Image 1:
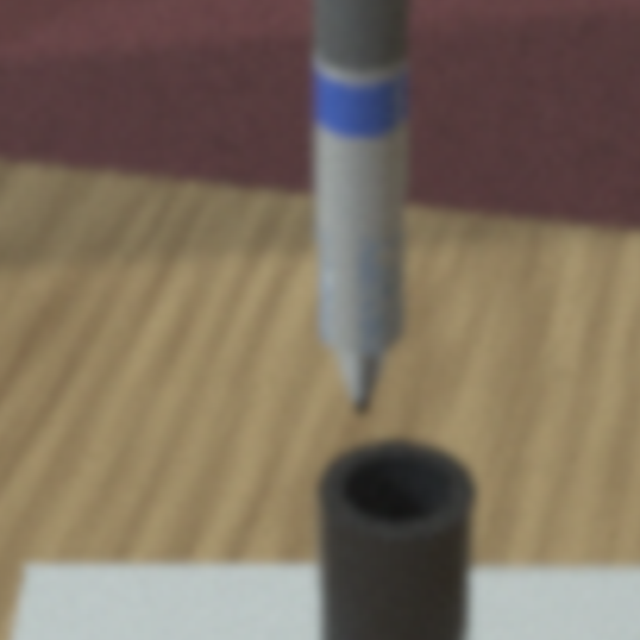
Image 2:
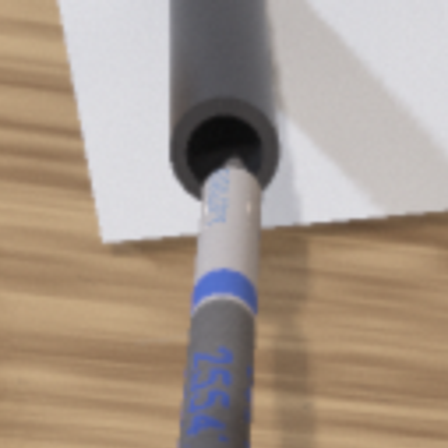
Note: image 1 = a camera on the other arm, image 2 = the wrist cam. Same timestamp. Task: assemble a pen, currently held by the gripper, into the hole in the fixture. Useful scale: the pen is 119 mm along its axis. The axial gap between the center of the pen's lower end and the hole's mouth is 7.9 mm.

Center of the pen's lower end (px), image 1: [361, 413]
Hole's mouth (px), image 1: [396, 487]
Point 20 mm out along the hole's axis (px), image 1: [399, 318]
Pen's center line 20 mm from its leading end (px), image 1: [361, 243]
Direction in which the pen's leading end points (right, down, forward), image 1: [0.04, 0.71, 0.70]
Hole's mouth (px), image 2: [224, 153]
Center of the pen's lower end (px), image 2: [235, 157]
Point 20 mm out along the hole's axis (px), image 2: [228, 230]
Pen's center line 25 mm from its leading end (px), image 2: [227, 259]
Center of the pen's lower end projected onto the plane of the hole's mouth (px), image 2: [233, 128]
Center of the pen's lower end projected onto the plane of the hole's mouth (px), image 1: [361, 477]

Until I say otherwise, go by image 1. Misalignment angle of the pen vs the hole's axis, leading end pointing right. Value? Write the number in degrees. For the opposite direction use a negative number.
0

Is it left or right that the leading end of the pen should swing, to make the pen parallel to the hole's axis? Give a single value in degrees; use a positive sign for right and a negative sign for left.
0

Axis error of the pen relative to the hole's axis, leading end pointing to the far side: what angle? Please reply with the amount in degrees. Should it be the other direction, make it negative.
+4

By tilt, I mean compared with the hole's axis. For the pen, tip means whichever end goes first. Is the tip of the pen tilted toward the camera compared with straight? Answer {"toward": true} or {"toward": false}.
{"toward": false}

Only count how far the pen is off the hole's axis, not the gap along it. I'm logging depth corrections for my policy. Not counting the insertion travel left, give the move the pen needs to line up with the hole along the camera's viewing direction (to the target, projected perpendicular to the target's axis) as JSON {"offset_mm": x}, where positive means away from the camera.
{"offset_mm": -2}
